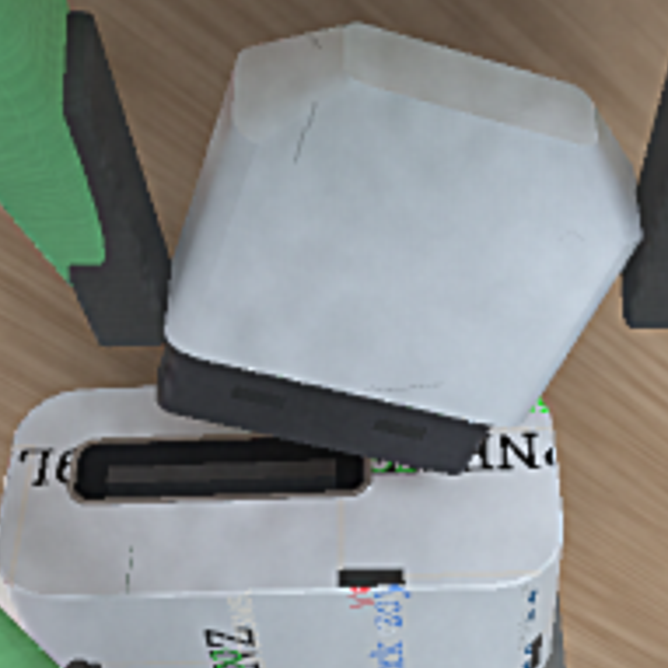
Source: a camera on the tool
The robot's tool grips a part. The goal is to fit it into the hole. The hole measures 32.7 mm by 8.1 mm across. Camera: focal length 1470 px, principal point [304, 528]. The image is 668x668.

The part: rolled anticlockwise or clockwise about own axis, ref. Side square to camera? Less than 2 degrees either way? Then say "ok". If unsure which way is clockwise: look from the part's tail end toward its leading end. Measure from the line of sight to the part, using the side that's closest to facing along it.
anticlockwise
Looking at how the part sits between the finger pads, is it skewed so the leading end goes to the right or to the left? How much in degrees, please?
left, 21.3 degrees
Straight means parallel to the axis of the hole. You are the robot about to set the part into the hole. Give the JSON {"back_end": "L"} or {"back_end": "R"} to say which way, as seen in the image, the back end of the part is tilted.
{"back_end": "R"}
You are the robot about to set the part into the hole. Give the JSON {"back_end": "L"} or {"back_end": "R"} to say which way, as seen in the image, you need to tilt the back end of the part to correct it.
{"back_end": "L"}
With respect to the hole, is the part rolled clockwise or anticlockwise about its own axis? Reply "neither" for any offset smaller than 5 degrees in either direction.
neither
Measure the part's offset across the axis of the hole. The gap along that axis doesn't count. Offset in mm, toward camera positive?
8.9 mm
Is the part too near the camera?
Yes
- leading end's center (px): [314, 418]
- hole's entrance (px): [220, 467]
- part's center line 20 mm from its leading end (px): [382, 274]
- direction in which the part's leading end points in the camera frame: [-0.30, 0.59, 0.75]
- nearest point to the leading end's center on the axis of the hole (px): [200, 369]
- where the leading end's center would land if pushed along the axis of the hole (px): [324, 515]
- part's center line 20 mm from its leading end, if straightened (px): [298, 271]
